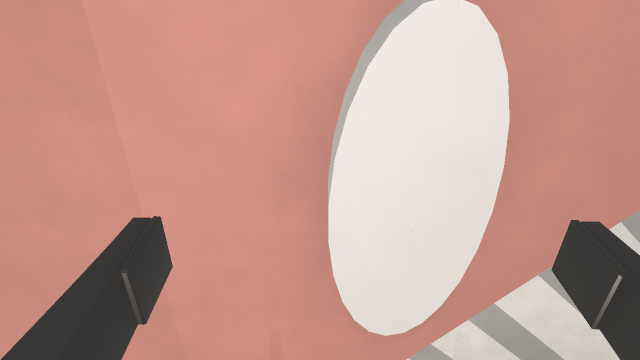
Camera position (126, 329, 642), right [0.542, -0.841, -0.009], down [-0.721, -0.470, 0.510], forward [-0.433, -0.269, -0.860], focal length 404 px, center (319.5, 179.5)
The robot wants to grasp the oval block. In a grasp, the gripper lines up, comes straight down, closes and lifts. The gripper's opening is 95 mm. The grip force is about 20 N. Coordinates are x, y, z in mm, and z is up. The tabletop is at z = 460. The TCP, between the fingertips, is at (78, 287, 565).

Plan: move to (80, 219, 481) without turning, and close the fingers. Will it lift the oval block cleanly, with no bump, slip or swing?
No.
